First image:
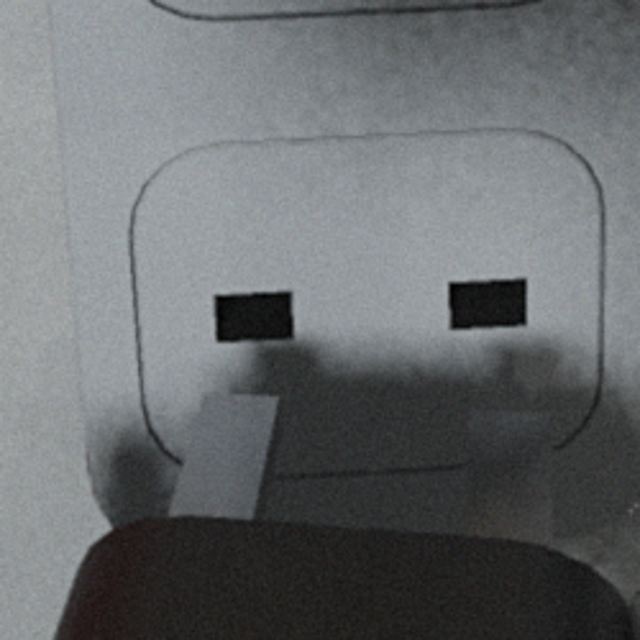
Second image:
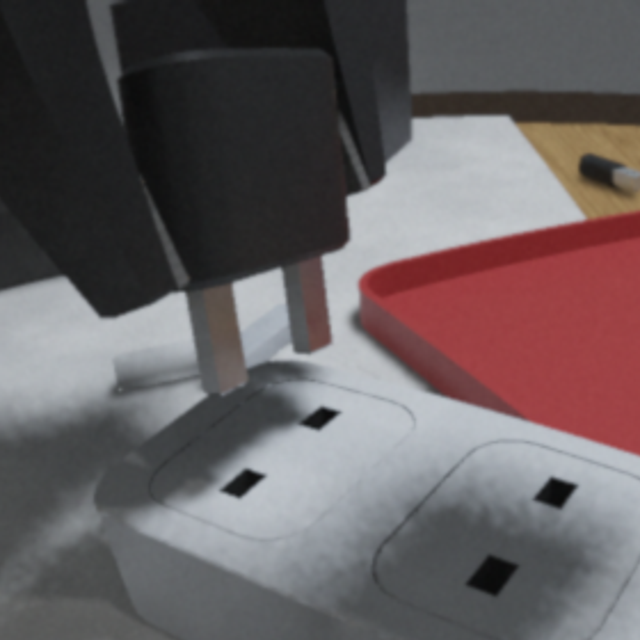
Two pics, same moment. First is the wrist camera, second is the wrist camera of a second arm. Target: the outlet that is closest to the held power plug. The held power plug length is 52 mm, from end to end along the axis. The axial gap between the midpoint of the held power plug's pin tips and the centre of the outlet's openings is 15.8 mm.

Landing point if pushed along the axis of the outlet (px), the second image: [285, 445]
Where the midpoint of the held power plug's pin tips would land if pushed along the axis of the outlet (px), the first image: [361, 313]

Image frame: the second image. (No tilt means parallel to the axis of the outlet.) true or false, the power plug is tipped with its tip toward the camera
true

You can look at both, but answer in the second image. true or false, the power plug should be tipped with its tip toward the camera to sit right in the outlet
false
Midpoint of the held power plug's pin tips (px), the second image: [272, 368]
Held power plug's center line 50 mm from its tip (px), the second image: [230, 69]
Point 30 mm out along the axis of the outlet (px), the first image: [403, 533]
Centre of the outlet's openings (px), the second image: [283, 449]
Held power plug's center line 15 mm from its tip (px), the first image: [355, 572]
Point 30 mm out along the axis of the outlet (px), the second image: [257, 294]

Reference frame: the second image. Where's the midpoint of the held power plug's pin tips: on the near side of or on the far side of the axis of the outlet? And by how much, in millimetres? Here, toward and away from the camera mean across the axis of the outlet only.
Far side, 0.9 mm

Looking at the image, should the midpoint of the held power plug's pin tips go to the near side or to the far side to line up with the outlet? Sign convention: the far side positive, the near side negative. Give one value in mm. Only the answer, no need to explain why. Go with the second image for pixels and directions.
-0.9
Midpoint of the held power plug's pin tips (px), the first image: [375, 417]
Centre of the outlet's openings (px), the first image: [371, 310]

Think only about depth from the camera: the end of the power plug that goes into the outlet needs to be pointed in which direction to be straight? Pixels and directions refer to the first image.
Away from the camera

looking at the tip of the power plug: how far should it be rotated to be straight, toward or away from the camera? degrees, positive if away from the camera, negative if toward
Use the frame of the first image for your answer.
+9°

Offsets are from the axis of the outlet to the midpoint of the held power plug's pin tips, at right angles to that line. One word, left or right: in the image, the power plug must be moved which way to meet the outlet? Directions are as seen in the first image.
right

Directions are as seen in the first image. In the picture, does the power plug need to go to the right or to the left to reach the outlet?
It needs to go to the right.
